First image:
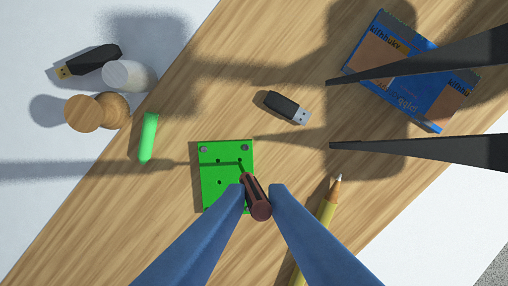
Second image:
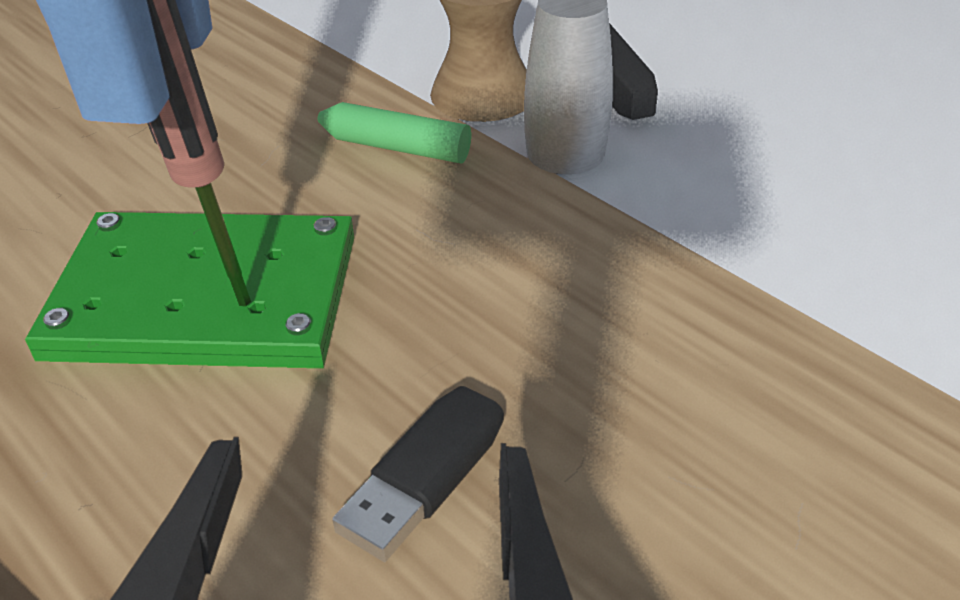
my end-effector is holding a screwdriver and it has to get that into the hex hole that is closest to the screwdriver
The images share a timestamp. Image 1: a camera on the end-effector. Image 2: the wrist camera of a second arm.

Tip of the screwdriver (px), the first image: (239, 163)
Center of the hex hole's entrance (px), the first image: (239, 159)
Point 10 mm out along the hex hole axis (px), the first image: (238, 163)
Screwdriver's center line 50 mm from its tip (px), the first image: (248, 182)
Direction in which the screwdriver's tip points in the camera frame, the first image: [-0.18, -0.17, 0.97]
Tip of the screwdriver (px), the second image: (244, 301)
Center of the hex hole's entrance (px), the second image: (257, 307)
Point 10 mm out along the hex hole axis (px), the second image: (249, 273)
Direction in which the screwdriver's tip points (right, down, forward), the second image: [0.02, 0.60, 0.80]
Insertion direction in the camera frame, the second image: [0.02, 0.74, 0.67]
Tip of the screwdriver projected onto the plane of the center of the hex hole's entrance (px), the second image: (245, 306)
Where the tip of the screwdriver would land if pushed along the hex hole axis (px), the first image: (239, 163)
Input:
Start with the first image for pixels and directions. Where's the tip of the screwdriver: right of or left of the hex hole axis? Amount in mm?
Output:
Right, 0.8 mm
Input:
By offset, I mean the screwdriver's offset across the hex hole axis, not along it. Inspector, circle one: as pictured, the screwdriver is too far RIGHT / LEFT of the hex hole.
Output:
Right
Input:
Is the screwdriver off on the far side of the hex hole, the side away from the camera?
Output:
Yes
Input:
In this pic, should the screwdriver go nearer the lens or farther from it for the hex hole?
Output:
Nearer
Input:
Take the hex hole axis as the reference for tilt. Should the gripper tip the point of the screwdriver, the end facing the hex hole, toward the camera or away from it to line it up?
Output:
Toward the camera
